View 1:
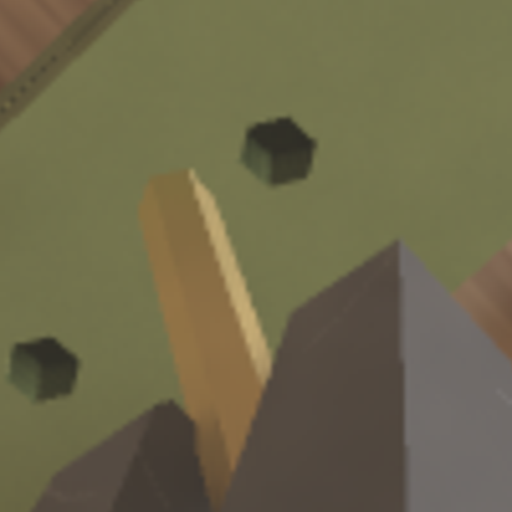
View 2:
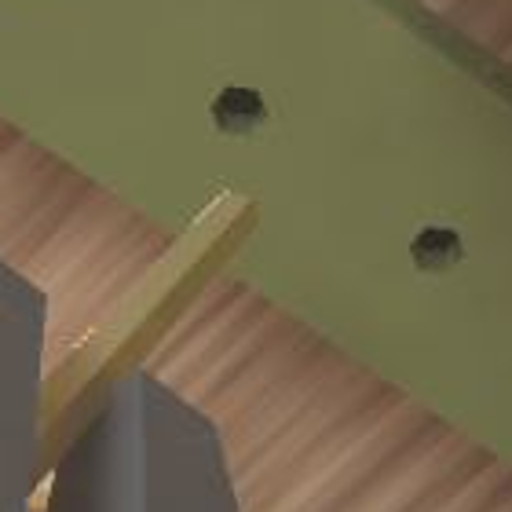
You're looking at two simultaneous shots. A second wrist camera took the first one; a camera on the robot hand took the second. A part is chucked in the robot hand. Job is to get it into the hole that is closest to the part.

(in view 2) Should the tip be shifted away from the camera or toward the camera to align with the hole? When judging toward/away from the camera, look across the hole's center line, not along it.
toward
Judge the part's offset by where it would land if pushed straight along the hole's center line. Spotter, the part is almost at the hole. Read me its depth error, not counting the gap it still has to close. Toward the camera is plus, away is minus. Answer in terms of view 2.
-6 mm
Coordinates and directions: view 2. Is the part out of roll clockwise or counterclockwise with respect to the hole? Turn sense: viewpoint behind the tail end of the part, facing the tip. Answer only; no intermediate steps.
clockwise
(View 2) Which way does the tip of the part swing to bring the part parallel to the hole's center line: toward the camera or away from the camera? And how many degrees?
toward, 7 degrees
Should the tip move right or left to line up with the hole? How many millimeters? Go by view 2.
left, 1 mm
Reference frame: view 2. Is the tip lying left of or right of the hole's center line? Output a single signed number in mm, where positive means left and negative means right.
-1
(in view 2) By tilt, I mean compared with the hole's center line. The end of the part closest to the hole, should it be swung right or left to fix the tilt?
It should be swung left.
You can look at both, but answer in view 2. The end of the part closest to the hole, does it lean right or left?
It leans right.
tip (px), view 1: (174, 202)
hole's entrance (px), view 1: (277, 152)
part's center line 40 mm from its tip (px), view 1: (235, 400)
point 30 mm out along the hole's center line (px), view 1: (253, 351)
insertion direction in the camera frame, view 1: [-0.05, -0.36, 0.93]
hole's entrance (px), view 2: (239, 111)
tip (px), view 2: (234, 214)
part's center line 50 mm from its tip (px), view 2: (55, 413)
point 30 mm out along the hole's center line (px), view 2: (215, 245)
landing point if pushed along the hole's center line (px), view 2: (241, 171)
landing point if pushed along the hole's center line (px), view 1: (186, 142)
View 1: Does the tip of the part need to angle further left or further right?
Further right
